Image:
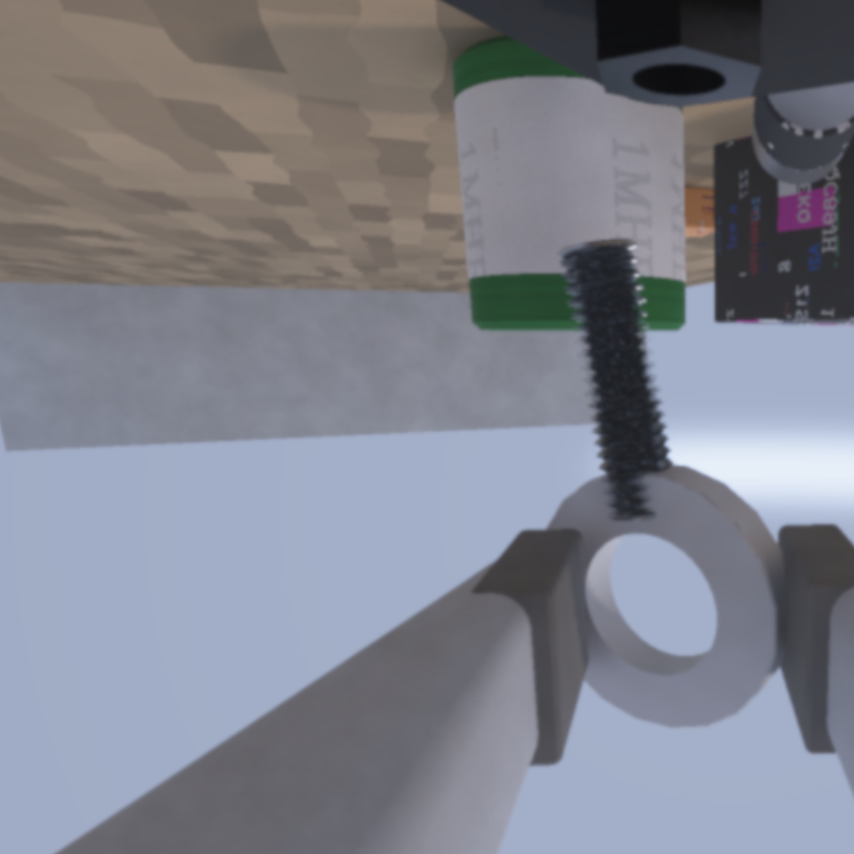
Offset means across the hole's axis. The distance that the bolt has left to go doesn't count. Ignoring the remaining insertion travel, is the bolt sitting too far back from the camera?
Yes.
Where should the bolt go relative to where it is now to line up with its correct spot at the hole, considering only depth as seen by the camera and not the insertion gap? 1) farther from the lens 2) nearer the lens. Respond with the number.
2
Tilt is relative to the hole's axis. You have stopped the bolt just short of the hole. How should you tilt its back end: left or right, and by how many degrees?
Left, 8°
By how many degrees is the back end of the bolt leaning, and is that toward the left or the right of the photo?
8°, toward the right.
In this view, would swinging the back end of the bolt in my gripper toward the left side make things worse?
No
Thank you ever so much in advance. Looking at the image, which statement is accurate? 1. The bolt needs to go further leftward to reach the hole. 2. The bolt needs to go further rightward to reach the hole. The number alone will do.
2
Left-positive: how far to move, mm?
-10.1 mm
